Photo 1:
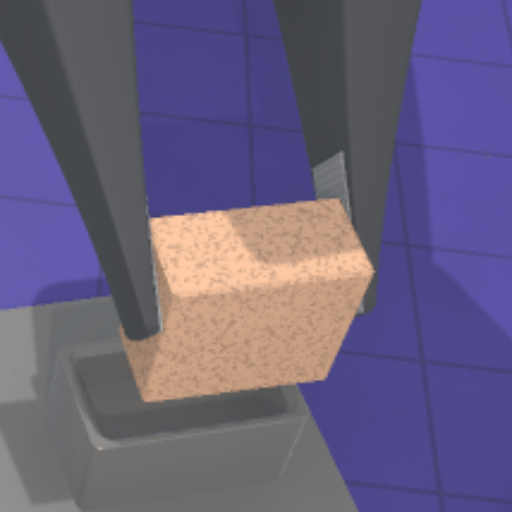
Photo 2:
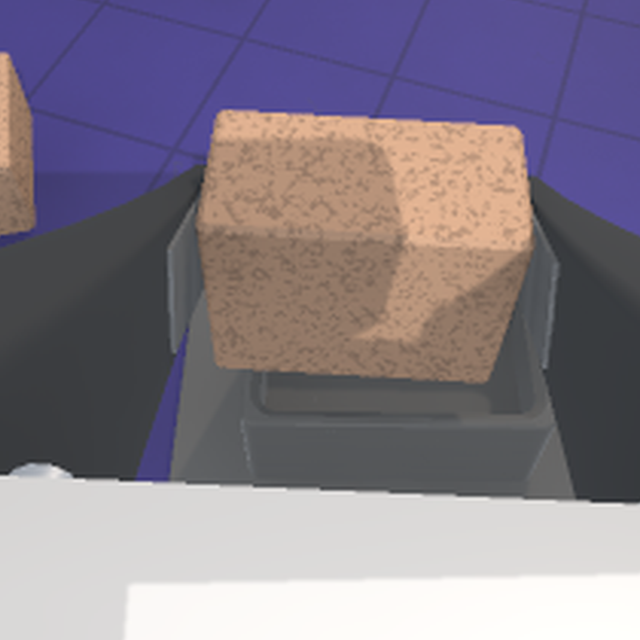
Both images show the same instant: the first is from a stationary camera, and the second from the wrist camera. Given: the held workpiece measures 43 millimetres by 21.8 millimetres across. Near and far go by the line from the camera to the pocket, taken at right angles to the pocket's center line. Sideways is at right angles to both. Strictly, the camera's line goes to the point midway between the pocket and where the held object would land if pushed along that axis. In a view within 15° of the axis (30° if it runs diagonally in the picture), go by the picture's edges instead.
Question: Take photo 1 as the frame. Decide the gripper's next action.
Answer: Tilt the held workpiece's top 2° to the far side, pivoting on its leading end. Twist it 2° counterclockwise, as seen from its top. Move the held workpiece 6.2 mm left and 4.1 mm to the near side. Then push it straight in.
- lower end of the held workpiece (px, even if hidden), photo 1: (221,354)
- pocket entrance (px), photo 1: (182,381)
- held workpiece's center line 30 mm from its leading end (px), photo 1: (252,265)
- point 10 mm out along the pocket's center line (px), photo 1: (192,352)
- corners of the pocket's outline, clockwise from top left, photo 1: (72,354), (256,328), (294,408), (103,437)
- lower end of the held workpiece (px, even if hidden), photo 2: (354,317)
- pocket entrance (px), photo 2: (396,341)
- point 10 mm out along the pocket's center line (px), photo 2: (400,311)
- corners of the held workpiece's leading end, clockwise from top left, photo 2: (235,260), (476,274), (483,380), (220,365)
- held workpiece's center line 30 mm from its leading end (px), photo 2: (364,202)
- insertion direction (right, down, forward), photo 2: [-0.01, 0.63, 0.78]
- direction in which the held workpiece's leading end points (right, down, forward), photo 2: [-0.03, 0.65, 0.76]
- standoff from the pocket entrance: 7.7 mm
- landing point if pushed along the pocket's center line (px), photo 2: (352,340)
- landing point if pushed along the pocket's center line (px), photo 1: (213,376)
